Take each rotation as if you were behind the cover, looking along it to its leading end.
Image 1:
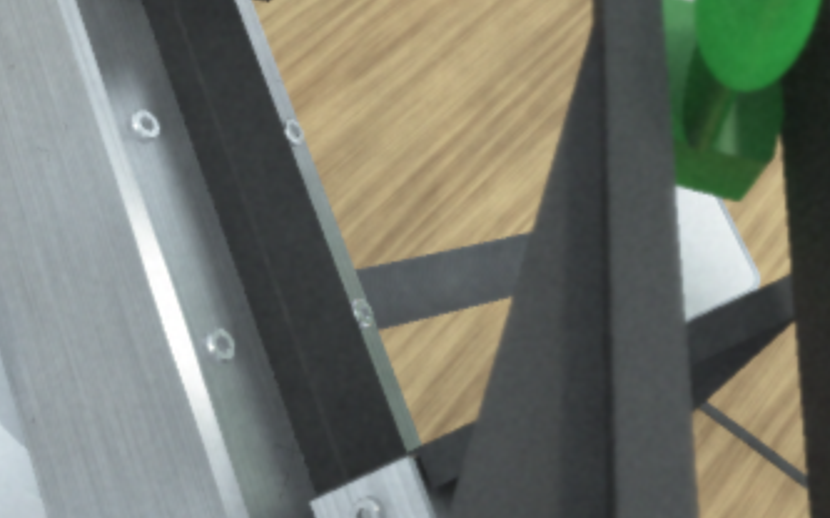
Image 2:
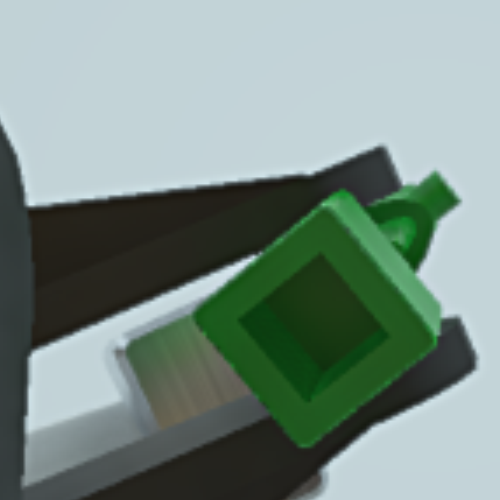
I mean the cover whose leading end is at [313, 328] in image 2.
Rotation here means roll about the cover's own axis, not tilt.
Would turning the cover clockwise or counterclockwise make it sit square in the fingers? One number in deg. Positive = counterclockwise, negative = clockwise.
16
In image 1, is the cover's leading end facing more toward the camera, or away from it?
away
